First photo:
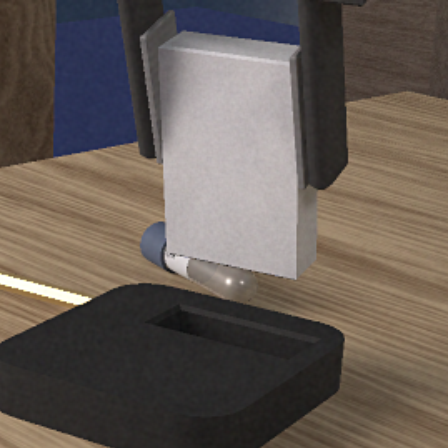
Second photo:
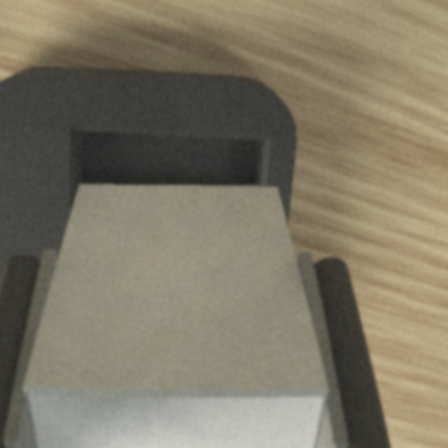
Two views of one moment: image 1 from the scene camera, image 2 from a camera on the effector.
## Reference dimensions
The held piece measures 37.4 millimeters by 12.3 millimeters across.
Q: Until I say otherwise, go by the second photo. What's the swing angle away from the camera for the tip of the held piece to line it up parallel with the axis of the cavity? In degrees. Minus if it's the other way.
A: 10
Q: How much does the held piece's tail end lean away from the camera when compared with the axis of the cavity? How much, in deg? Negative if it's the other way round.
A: 10
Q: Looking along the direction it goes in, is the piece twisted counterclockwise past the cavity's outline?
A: Yes.
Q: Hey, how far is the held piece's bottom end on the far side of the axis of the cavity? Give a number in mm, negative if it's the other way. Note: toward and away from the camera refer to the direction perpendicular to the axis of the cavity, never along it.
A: 2.3
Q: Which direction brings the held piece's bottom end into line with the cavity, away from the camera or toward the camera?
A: toward
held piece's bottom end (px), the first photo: (240, 257)
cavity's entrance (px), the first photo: (231, 330)
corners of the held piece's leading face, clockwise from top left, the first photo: (170, 254), (189, 237), (312, 262), (294, 280)
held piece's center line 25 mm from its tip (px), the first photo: (239, 169)
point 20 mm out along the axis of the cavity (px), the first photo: (236, 259)
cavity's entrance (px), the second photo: (168, 172)
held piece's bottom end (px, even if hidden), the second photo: (177, 212)
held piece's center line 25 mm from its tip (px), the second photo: (177, 285)
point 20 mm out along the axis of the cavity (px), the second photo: (166, 198)
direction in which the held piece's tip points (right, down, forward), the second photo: [0.00, -0.50, 0.87]
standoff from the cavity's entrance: 21.6 mm
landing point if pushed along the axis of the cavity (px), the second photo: (178, 182)
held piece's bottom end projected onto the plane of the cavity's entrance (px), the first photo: (235, 334)
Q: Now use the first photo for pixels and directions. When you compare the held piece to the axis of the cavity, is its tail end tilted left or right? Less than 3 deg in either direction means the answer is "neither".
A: left
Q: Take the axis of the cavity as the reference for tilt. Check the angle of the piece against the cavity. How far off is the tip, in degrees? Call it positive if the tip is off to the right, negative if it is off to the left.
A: +4°
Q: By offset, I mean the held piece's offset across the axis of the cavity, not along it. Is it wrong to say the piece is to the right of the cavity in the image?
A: No
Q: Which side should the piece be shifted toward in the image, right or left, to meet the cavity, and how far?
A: Left, 1.1 mm
